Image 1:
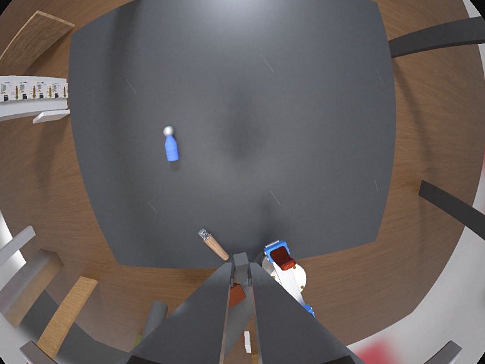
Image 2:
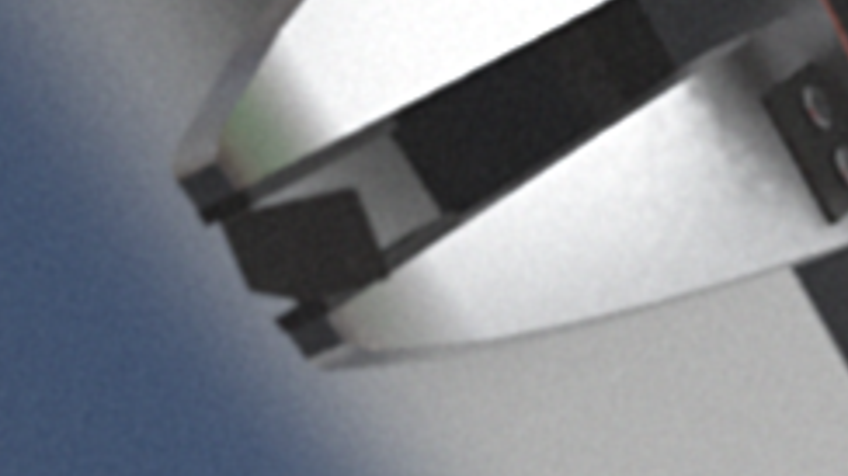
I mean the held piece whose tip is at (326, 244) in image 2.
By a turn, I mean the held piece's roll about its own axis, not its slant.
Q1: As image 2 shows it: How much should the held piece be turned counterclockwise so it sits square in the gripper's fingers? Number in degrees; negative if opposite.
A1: 14

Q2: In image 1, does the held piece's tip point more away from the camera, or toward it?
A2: Away

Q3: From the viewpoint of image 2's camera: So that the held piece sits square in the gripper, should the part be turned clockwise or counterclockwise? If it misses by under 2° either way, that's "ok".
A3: Counterclockwise
